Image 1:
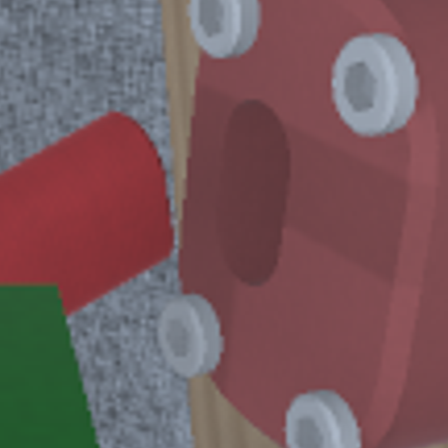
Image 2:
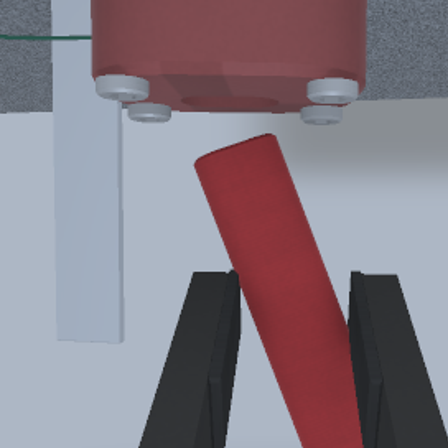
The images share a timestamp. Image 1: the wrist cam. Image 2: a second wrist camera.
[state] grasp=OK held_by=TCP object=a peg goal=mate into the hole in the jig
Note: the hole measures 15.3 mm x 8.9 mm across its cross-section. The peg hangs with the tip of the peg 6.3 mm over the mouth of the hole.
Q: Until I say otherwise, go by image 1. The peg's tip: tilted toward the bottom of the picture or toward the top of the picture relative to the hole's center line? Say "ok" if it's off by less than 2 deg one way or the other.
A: up

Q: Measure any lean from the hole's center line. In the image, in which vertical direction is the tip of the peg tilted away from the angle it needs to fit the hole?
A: Up

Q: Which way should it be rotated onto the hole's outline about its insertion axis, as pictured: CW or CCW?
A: CCW

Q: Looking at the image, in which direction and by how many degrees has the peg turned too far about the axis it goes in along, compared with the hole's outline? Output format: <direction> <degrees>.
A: clockwise 12

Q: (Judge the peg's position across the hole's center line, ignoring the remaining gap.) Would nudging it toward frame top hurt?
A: Yes

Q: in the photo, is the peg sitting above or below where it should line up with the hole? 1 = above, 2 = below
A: 1

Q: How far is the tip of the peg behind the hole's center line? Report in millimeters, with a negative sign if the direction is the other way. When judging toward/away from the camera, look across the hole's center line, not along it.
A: +5.2

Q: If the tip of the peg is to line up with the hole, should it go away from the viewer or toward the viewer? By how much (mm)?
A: 5.2 mm toward

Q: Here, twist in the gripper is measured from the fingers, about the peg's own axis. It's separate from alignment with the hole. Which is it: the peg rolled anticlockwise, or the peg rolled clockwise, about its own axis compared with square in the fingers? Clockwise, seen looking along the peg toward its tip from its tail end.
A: clockwise

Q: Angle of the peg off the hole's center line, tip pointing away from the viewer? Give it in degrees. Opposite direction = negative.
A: -9

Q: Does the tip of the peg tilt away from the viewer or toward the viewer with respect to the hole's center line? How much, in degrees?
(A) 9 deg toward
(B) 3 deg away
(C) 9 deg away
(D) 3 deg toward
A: A
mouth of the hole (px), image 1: (251, 194)
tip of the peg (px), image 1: (144, 182)
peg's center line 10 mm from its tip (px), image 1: (40, 242)
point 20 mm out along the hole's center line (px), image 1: (27, 232)
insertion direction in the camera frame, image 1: [0.92, -0.18, 0.35]
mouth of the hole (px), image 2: (230, 102)
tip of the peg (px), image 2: (233, 147)
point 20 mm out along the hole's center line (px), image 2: (230, 231)
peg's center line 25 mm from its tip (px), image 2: (287, 288)
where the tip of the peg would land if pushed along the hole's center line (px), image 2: (233, 108)
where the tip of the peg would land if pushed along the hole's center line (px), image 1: (211, 171)

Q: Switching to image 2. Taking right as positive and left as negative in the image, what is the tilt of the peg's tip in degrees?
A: -21°
